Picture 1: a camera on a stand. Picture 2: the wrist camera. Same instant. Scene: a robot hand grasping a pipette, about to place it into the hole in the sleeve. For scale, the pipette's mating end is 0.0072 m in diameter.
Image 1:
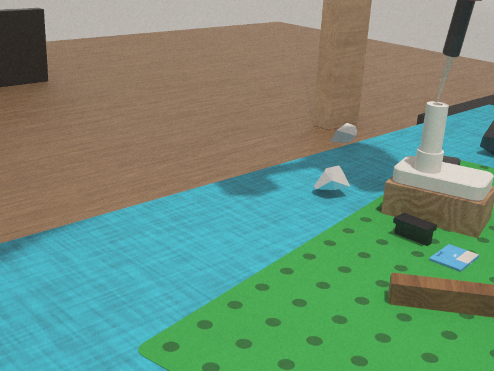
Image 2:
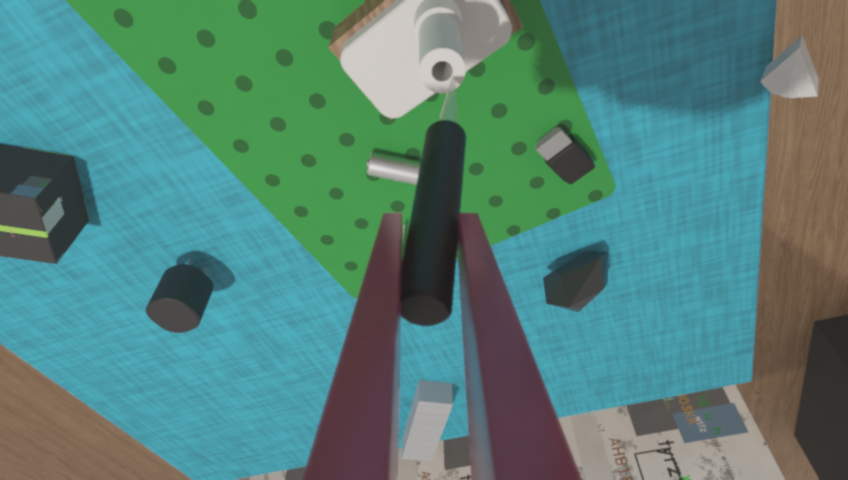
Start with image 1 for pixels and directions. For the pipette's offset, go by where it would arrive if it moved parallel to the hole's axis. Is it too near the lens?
No

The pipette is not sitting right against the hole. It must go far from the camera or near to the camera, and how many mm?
Near to the camera, by 4.7 mm.

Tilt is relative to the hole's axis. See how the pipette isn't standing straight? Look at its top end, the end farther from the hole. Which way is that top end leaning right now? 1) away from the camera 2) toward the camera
2

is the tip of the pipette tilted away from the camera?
yes

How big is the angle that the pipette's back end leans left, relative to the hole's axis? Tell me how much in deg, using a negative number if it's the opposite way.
-7

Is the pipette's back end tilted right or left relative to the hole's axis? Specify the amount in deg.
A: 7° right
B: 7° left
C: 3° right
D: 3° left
A
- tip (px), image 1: (437, 100)
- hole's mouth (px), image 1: (437, 104)
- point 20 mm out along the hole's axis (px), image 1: (441, 78)
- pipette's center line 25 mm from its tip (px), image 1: (446, 70)
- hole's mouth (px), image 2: (442, 71)
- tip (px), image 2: (453, 79)
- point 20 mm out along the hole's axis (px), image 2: (444, 96)
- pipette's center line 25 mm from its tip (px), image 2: (448, 116)
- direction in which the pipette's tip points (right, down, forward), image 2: [0.11, -0.70, 0.70]
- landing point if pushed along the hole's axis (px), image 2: (453, 77)
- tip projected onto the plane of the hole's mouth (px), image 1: (437, 102)

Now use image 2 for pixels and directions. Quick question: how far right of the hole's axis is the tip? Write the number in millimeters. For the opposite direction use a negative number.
3.7

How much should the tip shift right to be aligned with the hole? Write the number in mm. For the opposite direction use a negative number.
-3.7
